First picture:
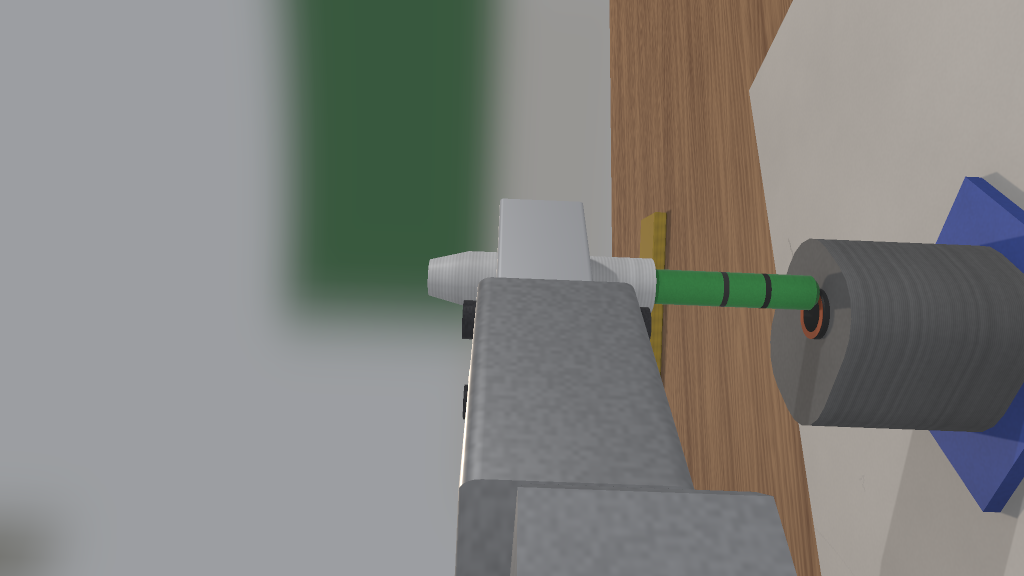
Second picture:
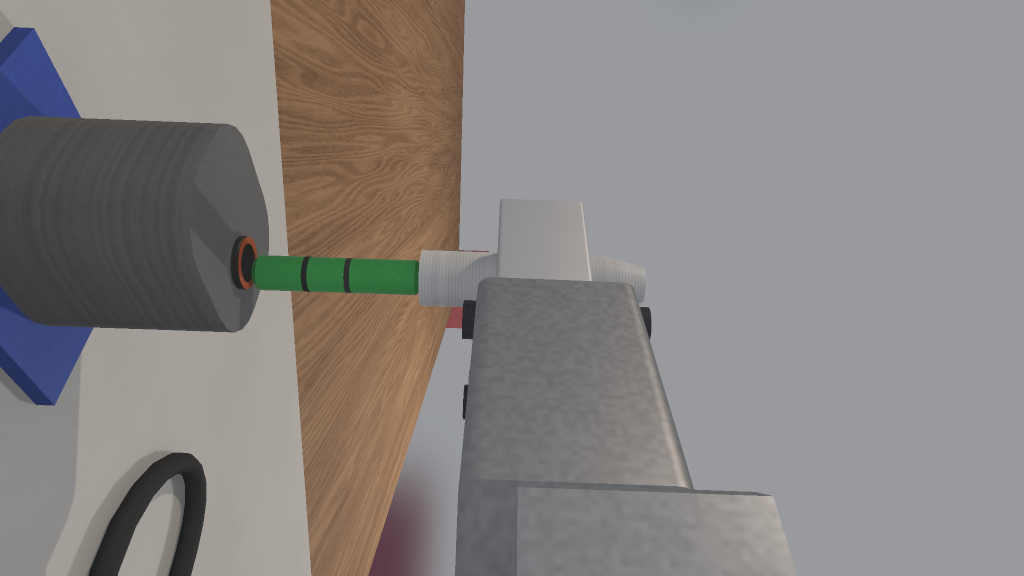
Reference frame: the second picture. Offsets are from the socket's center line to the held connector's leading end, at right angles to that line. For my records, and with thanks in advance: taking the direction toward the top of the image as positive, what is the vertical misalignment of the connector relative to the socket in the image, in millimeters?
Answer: -1.6 mm
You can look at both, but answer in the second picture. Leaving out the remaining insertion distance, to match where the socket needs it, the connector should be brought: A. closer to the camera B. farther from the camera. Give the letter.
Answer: A
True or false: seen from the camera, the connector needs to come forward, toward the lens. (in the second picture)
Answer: True
